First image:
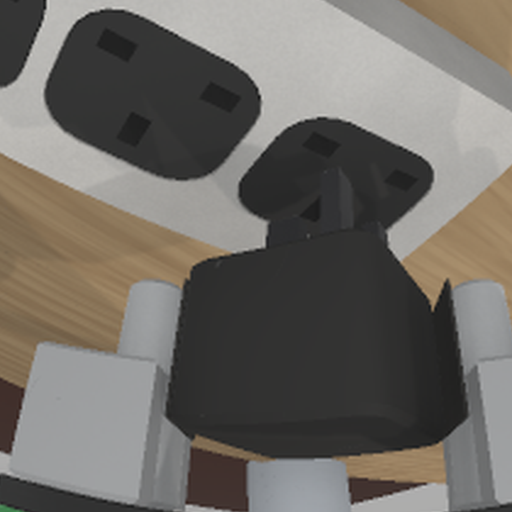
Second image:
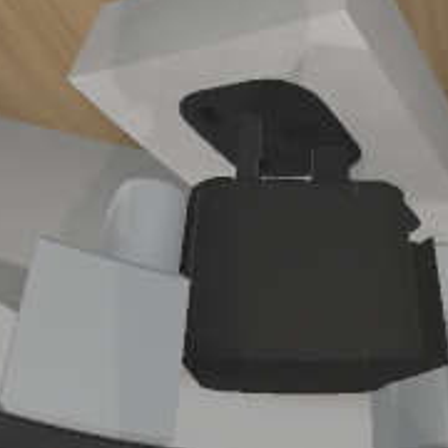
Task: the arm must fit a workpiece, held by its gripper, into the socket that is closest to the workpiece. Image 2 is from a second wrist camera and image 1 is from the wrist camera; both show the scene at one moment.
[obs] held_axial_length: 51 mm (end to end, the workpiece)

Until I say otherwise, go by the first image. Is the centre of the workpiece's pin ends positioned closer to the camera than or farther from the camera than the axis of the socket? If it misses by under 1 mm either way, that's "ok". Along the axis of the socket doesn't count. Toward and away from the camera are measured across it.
Farther
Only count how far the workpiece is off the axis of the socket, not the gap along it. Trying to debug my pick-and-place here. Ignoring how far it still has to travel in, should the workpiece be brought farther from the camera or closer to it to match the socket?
Closer
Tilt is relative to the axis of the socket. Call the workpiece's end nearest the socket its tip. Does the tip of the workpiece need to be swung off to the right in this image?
No.
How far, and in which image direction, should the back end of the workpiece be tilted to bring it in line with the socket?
5° to the right
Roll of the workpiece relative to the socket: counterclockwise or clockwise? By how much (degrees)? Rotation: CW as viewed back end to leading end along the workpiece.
Clockwise, 30°
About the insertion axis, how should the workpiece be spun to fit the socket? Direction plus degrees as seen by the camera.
CCW 30°
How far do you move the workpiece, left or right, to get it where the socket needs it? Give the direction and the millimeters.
5 mm right
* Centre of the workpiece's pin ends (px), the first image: (317, 214)
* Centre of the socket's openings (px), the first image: (337, 190)
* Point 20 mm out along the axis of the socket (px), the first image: (348, 262)
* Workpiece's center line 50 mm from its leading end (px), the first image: (317, 438)
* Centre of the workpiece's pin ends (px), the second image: (295, 151)
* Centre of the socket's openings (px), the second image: (271, 136)
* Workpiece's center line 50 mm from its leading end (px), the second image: (294, 375)
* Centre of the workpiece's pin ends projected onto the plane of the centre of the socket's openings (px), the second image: (297, 137)
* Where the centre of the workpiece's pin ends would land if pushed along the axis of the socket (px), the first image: (315, 202)
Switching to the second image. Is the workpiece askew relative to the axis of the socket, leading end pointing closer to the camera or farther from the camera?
Farther
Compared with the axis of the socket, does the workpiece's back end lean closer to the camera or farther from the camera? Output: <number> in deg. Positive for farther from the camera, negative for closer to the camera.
-4
